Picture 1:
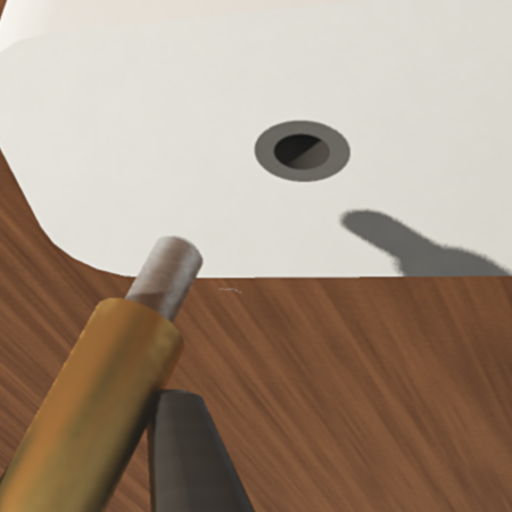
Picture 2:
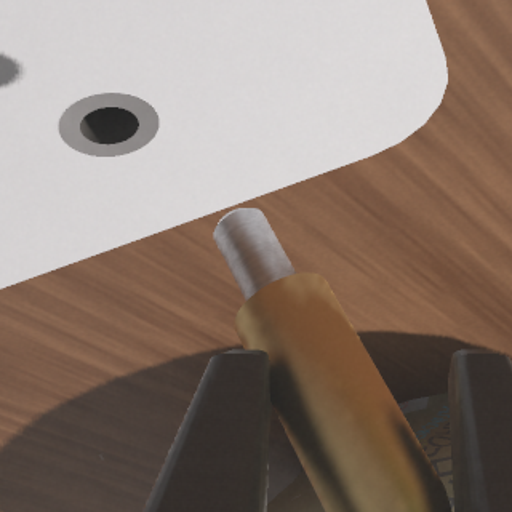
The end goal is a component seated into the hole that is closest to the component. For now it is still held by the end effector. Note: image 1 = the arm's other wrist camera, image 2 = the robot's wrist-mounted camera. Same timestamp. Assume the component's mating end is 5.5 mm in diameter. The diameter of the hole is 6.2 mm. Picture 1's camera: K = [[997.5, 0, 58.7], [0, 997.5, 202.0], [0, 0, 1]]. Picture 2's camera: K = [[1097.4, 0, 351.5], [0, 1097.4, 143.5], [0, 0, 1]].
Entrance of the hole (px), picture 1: [301, 151]
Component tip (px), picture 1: [182, 247]
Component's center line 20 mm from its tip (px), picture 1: [101, 402]
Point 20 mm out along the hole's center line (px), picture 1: [290, 300]
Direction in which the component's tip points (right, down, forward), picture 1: [0.45, -0.72, 0.53]
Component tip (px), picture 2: [235, 220]
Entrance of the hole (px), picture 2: [109, 125]
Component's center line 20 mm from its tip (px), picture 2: [323, 384]
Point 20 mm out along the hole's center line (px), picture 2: [123, 283]
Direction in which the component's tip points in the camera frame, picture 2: [-0.45, -0.70, 0.56]
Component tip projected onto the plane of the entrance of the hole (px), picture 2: [216, 105]
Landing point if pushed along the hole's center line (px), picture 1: [198, 140]
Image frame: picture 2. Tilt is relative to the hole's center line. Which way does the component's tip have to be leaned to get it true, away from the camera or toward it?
Toward
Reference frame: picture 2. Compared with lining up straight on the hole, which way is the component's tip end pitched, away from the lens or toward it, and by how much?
Away from the lens, 2°
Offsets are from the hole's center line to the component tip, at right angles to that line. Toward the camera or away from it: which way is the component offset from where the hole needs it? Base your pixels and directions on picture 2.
Toward
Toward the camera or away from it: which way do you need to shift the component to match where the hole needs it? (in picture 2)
Away
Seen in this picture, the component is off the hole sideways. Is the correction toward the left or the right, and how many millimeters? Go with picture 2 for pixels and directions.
Toward the left, 11.6 mm
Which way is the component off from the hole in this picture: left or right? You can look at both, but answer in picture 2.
right
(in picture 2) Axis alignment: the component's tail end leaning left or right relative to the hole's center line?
Right
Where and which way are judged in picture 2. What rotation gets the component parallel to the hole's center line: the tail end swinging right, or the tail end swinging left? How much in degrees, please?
15° left
